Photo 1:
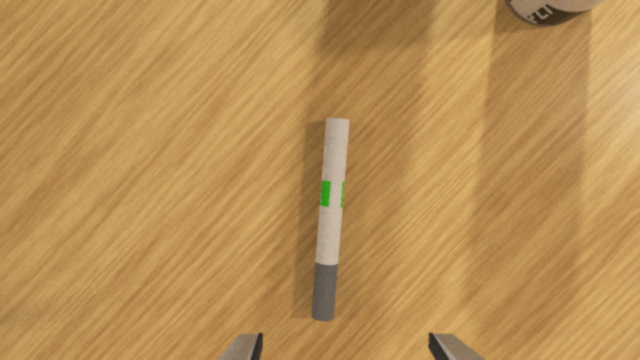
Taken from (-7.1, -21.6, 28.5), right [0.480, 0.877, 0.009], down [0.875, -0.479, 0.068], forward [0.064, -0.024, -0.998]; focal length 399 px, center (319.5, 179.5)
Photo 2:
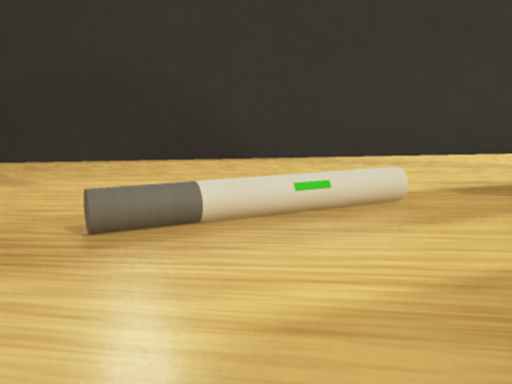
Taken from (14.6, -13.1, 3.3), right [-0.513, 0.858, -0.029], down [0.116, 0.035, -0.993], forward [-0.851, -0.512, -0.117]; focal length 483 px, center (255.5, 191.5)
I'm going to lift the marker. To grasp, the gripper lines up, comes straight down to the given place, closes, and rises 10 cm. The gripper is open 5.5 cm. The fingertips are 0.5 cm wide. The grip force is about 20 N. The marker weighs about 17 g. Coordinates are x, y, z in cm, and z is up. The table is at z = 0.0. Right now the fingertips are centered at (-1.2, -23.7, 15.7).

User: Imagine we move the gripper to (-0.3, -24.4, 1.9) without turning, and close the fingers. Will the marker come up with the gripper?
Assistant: No
